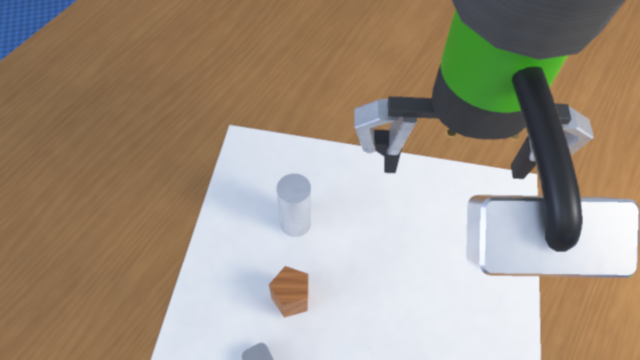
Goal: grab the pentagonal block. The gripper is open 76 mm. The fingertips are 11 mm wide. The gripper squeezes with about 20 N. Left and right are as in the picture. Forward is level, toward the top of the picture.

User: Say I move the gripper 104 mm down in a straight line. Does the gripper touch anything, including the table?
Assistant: No
